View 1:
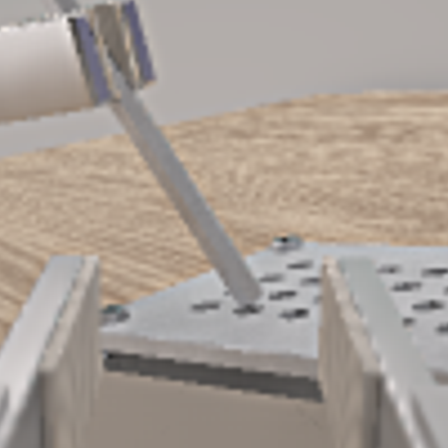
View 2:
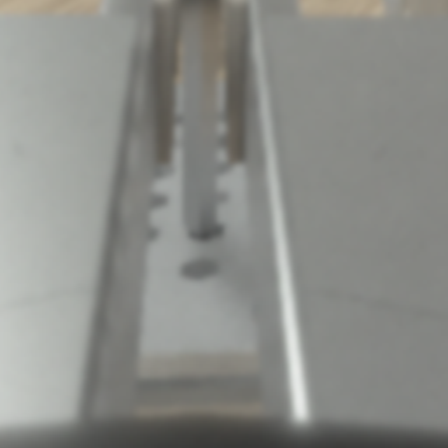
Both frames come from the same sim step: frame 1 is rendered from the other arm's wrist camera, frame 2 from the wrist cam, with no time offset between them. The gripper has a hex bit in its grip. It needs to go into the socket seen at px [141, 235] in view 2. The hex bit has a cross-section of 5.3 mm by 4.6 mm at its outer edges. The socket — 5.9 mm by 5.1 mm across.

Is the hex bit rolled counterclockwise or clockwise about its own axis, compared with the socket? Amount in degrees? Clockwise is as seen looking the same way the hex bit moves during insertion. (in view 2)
Can't tell exactly from this view: probably between 12.0° clockwise and 27.0° counterclockwise. A closer look or another angle would help.
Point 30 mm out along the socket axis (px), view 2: (114, 32)
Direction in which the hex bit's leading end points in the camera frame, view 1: [0.54, 0.84, 0.04]
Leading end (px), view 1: (254, 302)
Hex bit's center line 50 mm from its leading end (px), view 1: (91, 50)
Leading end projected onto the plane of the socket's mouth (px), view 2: (200, 228)
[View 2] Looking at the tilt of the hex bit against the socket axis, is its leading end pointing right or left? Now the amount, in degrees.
Left, 3.7°
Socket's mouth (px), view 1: (281, 295)
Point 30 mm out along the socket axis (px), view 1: (257, 123)
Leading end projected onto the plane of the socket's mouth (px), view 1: (255, 309)
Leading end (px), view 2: (199, 221)
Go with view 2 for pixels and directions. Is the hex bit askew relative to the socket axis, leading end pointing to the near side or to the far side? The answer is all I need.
Far side
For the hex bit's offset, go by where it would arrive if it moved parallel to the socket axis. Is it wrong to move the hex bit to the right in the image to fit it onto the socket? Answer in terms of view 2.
Yes
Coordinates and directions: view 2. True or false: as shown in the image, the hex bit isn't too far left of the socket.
True
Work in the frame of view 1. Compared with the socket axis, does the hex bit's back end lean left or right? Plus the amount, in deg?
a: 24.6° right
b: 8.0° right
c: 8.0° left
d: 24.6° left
d
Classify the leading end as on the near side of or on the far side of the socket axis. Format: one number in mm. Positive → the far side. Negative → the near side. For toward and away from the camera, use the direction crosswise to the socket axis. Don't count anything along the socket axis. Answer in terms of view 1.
-6.7
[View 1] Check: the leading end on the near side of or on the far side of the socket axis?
Near side
